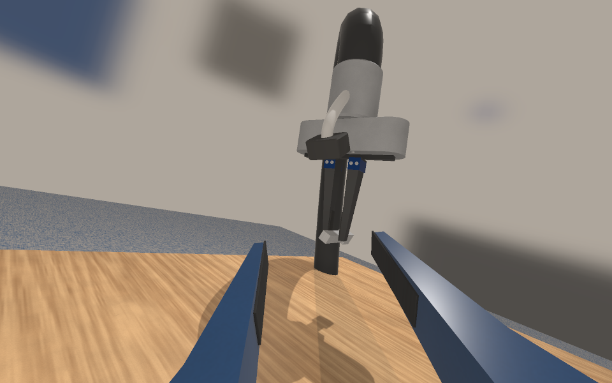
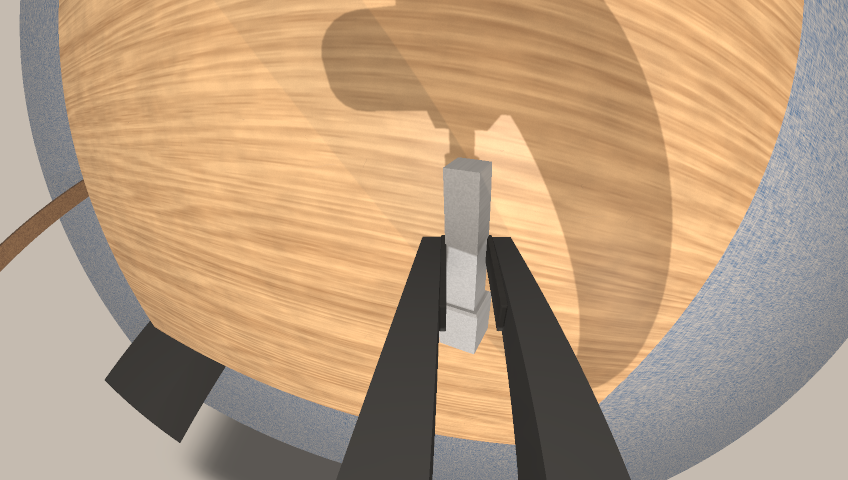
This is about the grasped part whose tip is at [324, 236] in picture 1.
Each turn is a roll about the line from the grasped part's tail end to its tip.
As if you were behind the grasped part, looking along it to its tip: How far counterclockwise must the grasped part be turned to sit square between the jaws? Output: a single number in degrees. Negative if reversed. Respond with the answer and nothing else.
-25
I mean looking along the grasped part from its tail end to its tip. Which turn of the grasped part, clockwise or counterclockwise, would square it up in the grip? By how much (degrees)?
clockwise, 25 deg
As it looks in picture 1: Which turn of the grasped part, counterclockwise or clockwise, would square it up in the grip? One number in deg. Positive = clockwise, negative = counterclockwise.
-25
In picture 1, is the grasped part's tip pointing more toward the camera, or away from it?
toward
